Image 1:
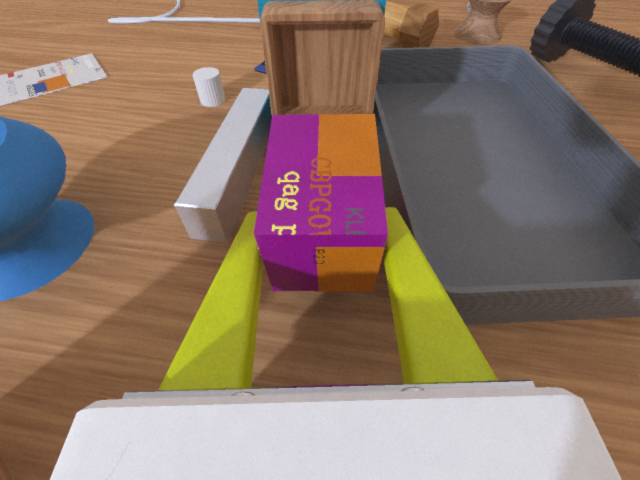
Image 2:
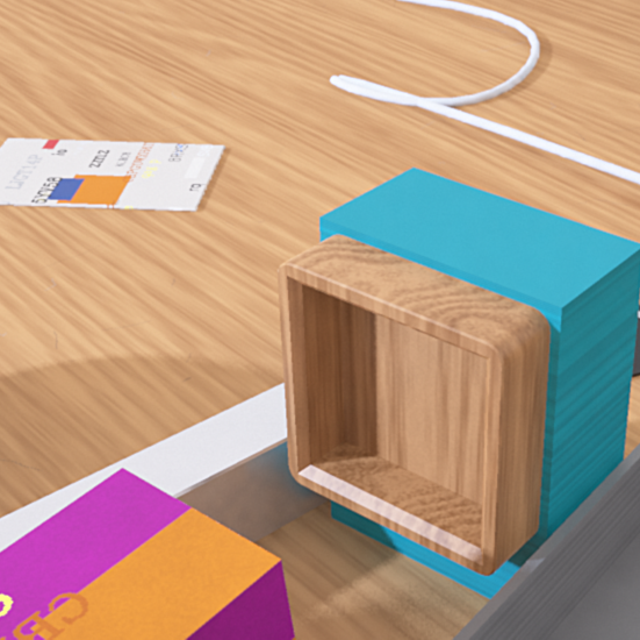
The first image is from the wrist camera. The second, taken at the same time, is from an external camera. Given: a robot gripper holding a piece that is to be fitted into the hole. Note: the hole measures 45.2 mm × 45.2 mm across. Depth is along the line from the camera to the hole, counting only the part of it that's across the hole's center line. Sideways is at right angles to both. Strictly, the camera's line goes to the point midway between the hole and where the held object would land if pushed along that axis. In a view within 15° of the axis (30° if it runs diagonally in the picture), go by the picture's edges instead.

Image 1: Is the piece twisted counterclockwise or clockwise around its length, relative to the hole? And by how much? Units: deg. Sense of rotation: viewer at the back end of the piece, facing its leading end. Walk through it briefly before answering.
Across its leading end, its midline runs from (279, 153) to (369, 153)
Matched to the hole, that would run from (278, 152) to (369, 153)
So it's rolled about 1° counterclockwise
Final answer: Counterclockwise, 1 degree
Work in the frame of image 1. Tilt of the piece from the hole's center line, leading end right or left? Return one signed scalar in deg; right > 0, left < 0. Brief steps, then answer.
Leading end at (324, 153)
50 mm back along its center line: (322, 251)
If it were straight, that would be at (328, 244)
The difference has a component of 6.5 px left
At about 2.89 px/mm, that's 6.5 / 2.89 = 2.2 mm
Its back end leans asin(2.2 / 50) = 3° that way, so its leading end points right
Final answer: +3
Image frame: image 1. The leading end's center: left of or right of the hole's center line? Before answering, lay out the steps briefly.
Leading end at (324, 153), hole at (322, 77)
Gap along the axis ≈ 46.7 mm
Pushed straight in, it lands at (321, 97)
Its miss has a component of 1.9 px left
Scale that way ≈ 1.97 px/mm
Offset = 1.9 / 1.97 = 1.0 mm
Final answer: Left
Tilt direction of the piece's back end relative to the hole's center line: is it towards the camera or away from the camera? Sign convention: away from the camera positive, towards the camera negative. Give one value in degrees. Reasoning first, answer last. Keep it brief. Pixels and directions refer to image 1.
Leading end at (324, 153)
50 mm back along its center line: (322, 251)
If it were straight, that would be at (328, 244)
The difference has a component of 7.6 px away from the camera
At about 1.75 px/mm, that's 7.6 / 1.75 = 4.3 mm
Its back end leans asin(4.3 / 50) = 5° that way, so its leading end points towards the camera
Final answer: +5
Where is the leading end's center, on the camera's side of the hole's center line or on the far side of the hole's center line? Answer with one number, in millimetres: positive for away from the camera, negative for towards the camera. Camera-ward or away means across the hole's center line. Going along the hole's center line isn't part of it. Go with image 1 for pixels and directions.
+10.8
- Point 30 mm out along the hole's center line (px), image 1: (324, 109)
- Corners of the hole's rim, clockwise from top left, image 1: (271, 26), (373, 25), (363, 117), (281, 119)
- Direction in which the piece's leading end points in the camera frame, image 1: [0.02, -0.83, 0.55]
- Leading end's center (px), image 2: (216, 593)
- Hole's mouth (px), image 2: (385, 421)
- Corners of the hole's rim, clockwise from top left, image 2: (294, 287), (480, 364), (474, 554), (304, 469)
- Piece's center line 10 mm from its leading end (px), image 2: (173, 628)
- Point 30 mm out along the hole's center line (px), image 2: (280, 498)
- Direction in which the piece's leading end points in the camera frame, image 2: [0.59, -0.46, 0.66]
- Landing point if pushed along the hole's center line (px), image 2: (384, 463)
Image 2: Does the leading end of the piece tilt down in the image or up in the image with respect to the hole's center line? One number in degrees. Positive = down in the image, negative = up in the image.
-2
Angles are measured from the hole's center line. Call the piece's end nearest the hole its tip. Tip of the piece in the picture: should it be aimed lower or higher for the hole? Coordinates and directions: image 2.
lower
